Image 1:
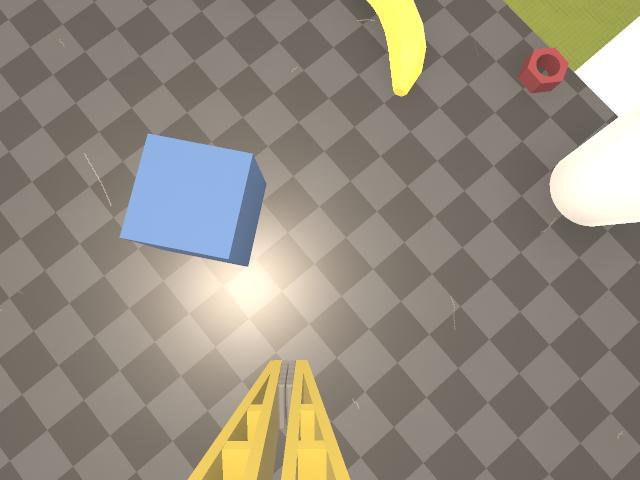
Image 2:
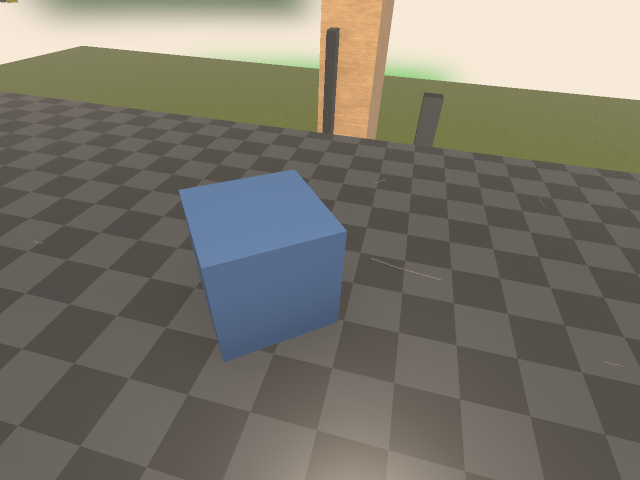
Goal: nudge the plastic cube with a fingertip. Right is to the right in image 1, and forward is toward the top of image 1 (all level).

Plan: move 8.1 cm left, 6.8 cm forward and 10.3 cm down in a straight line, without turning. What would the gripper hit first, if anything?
The plastic cube
